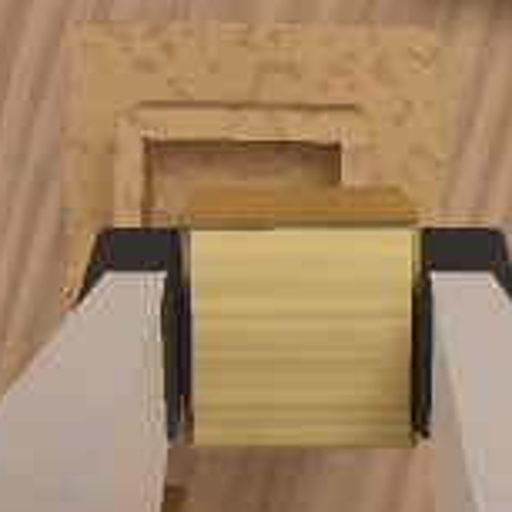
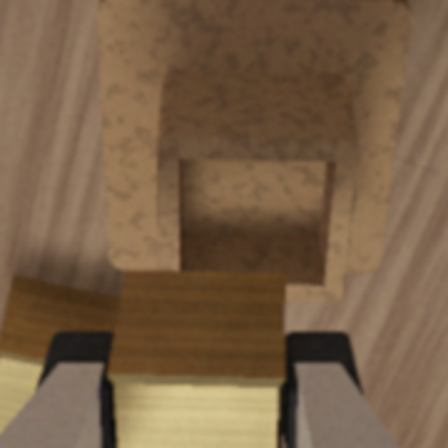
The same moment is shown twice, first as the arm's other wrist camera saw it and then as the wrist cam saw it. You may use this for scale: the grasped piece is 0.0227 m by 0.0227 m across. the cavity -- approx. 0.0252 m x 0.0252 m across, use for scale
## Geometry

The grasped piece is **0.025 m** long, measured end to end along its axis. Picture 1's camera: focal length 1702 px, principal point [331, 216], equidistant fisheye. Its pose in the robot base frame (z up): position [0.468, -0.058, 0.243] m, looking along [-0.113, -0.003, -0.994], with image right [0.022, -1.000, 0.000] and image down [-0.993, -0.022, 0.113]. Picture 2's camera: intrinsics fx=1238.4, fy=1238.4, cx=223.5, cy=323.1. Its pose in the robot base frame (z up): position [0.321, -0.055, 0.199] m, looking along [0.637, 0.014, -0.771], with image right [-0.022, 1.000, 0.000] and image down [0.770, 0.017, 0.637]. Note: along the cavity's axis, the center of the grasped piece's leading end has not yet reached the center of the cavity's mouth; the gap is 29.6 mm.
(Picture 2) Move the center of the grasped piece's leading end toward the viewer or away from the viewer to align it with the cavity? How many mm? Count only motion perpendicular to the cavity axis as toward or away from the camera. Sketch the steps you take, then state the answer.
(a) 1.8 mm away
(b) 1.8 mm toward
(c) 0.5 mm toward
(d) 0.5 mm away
Leading end at [206, 330], cavity at [255, 225]
Gap along the axis ≈ 29.6 mm
Pushed straight in, it lands at [208, 216]
Its miss has a component of 8.8 px toward the viewer
Scale that way ≈ 4.93 px/mm
Offset = 8.8 / 4.93 = 1.8 mm
Answer: a
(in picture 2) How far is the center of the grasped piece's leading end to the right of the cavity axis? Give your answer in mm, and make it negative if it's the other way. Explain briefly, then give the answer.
Leading end at [206, 330], cavity at [255, 225]
Gap along the axis ≈ 29.6 mm
Pushed straight in, it lands at [208, 216]
Its miss has a component of 46.4 px to the left
Scale that way ≈ 5.98 px/mm
Offset = 46.4 / 5.98 = 7.8 mm
Answer: -7.8
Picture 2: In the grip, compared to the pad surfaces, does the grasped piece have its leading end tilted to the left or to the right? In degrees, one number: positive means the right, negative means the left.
2
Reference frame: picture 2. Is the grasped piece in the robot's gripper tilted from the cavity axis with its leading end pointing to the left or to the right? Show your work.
Leading end at [206, 330]
20 mm back along its center line: [198, 421]
If it were straight, that would be at [205, 424]
The difference has a component of 6.0 px to the left
At about 7.37 px/mm, that's 6.0 / 7.37 = 0.8 mm
Its rear end leans asin(0.8 / 20) = 2° that way, so its leading end points to the right
Answer: Right
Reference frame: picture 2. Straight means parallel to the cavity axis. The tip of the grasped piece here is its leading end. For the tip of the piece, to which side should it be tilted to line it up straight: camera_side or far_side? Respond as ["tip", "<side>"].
["tip", "camera_side"]
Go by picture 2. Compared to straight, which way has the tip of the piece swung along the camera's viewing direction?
Away from the camera
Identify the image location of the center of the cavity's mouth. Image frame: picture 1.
[239, 239]
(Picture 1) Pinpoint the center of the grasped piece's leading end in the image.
[296, 288]
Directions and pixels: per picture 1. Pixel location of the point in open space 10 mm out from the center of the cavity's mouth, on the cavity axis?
[235, 249]
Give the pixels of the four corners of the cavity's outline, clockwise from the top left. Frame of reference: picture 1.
[142, 137], [341, 142], [336, 339], [140, 334]
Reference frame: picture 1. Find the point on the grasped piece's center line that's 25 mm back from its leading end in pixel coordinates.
[301, 338]
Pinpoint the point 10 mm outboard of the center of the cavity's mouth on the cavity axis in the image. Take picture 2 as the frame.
[256, 260]
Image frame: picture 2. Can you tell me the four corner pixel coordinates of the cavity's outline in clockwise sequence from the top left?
[179, 159], [336, 162], [324, 285], [179, 283]
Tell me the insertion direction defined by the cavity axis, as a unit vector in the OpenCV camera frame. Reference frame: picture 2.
[0.00, -0.64, 0.77]
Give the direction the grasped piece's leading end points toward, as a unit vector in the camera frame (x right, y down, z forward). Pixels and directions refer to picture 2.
[0.04, -0.61, 0.79]
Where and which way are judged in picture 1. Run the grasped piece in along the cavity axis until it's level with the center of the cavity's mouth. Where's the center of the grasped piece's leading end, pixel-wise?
[301, 252]
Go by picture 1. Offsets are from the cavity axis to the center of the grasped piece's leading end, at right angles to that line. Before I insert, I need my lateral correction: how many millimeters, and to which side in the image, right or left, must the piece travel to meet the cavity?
7.8 mm, left
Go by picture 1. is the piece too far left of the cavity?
no
